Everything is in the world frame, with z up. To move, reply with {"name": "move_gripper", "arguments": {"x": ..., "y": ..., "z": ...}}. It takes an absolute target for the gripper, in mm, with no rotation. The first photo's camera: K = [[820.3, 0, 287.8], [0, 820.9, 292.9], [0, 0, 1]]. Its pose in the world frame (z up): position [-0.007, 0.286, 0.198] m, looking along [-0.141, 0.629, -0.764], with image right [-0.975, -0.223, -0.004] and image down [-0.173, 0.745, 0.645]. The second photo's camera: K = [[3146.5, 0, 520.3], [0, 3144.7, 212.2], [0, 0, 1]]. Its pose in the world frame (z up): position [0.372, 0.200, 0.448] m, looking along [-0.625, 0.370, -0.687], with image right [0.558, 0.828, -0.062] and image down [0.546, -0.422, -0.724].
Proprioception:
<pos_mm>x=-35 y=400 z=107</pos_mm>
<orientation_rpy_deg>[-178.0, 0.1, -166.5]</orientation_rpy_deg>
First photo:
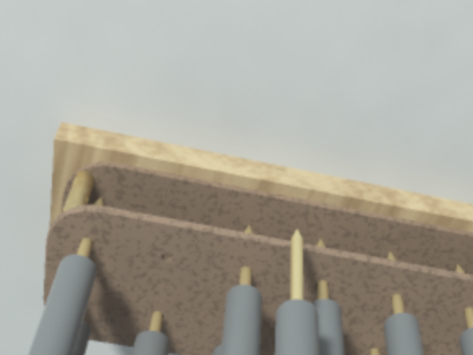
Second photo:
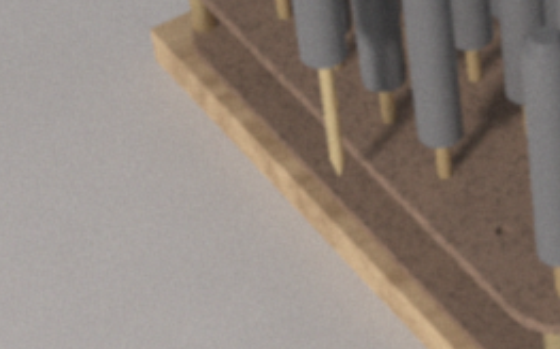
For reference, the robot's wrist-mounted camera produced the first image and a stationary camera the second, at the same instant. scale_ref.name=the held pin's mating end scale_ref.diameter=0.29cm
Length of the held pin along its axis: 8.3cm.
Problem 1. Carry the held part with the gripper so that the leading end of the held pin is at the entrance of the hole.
{"name": "move_gripper", "arguments": {"x": -5, "y": 418, "z": 104}}
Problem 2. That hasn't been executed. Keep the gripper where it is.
{"name": "move_gripper", "arguments": {"x": -35, "y": 400, "z": 107}}
